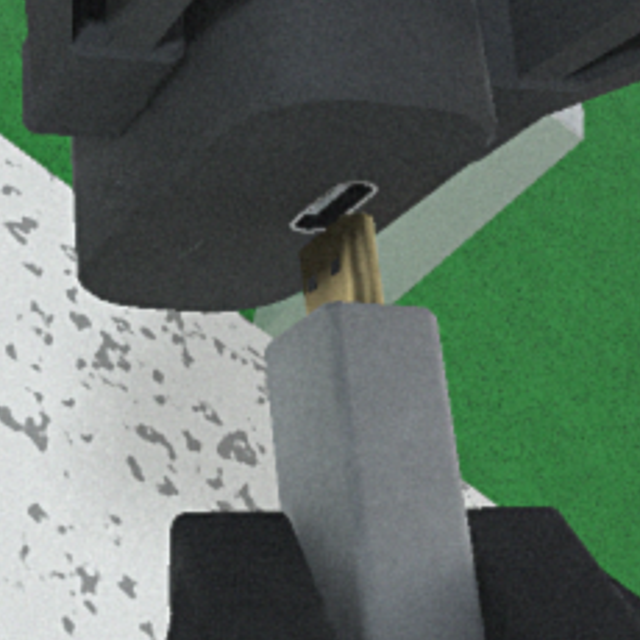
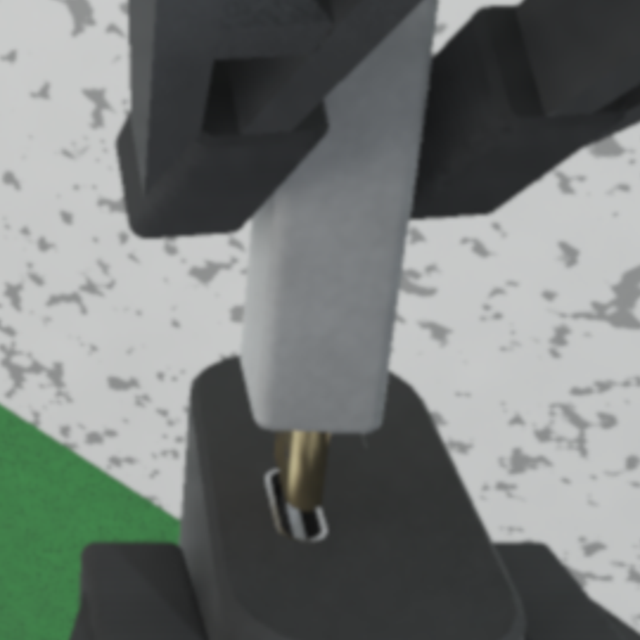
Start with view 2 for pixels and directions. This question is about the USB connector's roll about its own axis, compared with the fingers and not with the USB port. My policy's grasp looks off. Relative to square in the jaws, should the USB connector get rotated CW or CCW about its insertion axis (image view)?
CCW

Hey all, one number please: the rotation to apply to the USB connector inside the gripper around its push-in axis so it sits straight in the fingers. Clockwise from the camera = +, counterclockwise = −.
-14°

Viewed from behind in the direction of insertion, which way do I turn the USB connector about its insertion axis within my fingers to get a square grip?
Anticlockwise
